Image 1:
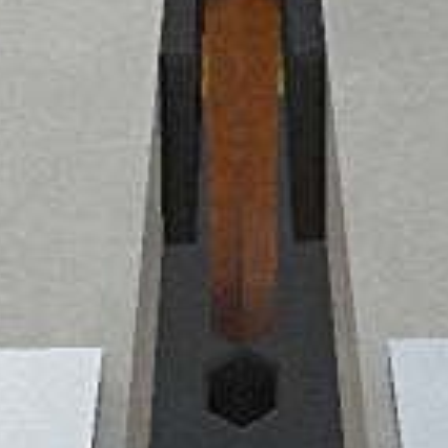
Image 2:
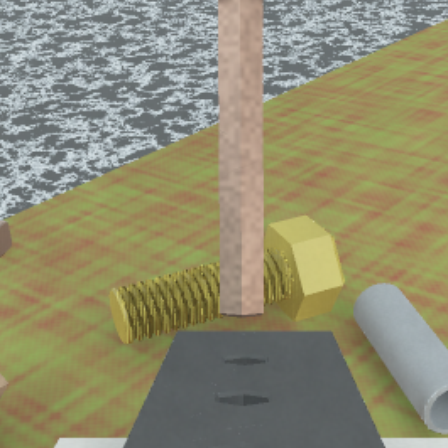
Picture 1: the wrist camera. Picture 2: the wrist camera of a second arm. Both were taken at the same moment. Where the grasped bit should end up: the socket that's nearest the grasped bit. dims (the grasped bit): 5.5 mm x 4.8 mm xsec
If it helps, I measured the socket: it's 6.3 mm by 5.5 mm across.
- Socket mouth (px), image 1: (241, 387)
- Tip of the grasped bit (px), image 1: (242, 317)
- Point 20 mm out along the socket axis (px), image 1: (239, 230)
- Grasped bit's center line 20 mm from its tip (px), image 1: (242, 149)
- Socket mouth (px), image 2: (243, 397)
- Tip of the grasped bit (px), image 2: (242, 313)
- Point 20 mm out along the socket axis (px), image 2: (243, 221)
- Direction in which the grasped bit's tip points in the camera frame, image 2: [0.00, 0.99, 0.11]
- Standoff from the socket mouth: 9.6 mm
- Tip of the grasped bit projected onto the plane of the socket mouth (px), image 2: (242, 397)
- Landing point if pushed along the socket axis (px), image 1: (243, 389)
